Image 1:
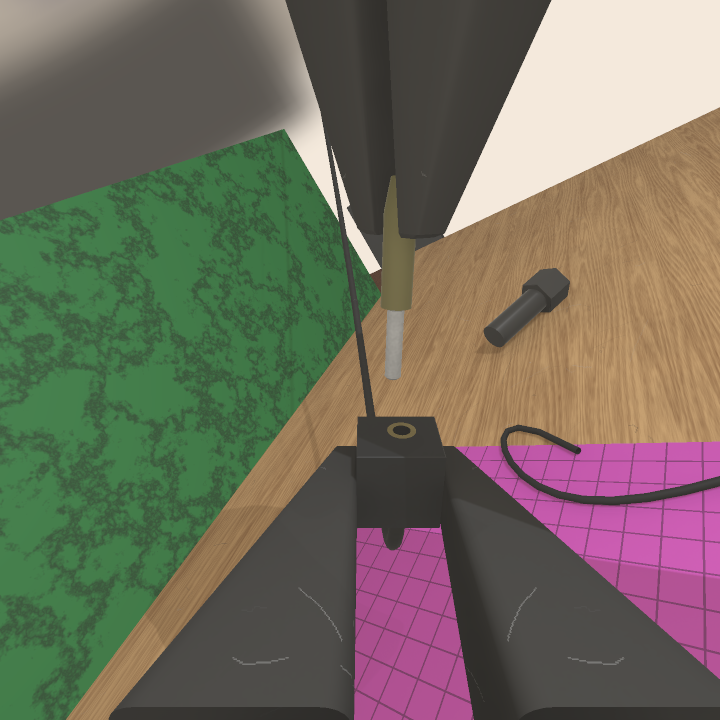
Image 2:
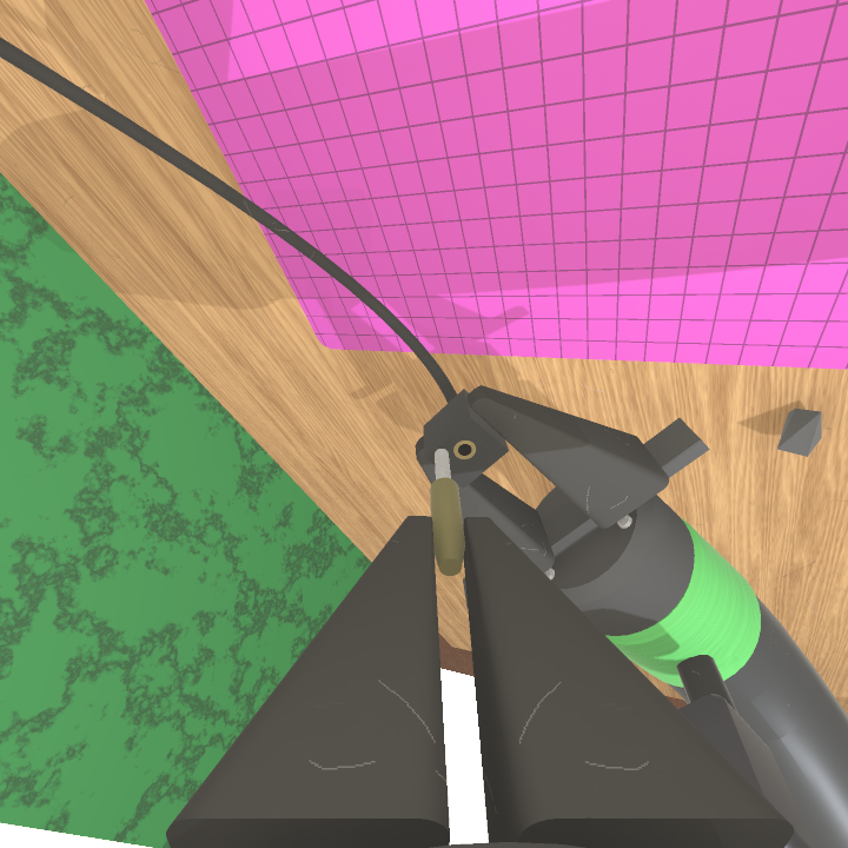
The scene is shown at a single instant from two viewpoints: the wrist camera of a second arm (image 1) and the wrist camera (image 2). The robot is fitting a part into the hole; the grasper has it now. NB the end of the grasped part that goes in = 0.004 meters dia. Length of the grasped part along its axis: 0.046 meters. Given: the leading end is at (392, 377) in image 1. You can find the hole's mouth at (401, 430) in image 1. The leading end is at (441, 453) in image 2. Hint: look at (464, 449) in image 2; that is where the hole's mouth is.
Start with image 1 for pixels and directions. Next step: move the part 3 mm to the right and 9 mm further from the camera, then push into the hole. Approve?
Not yet. That move goes the wrong way. Tilt the part's rear end 3° nearer to the camera, pivoting on its leading end. Shift the part 3 mm to the right and 9 mm nearer to the camera. Then guide it straight in.
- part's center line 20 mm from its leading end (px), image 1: (396, 298)
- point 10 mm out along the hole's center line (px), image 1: (403, 393)
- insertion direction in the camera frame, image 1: [0.00, 0.91, 0.41]
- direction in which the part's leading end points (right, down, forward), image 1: [-0.02, 0.93, 0.37]
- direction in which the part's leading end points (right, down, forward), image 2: [-0.02, -0.46, 0.89]
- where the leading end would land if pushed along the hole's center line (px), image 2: (439, 436)
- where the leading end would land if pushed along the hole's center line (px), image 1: (391, 411)
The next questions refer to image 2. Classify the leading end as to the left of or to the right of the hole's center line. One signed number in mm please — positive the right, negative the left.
-7
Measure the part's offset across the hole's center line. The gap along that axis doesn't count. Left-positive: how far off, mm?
7 mm
